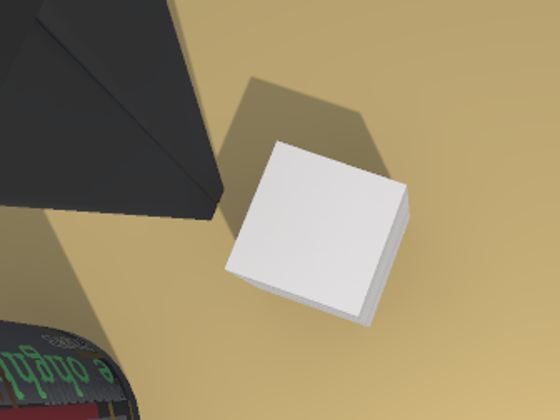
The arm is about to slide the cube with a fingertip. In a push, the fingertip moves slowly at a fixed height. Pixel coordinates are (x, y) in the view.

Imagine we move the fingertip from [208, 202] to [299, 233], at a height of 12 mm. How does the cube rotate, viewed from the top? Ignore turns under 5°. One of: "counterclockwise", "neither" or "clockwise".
neither
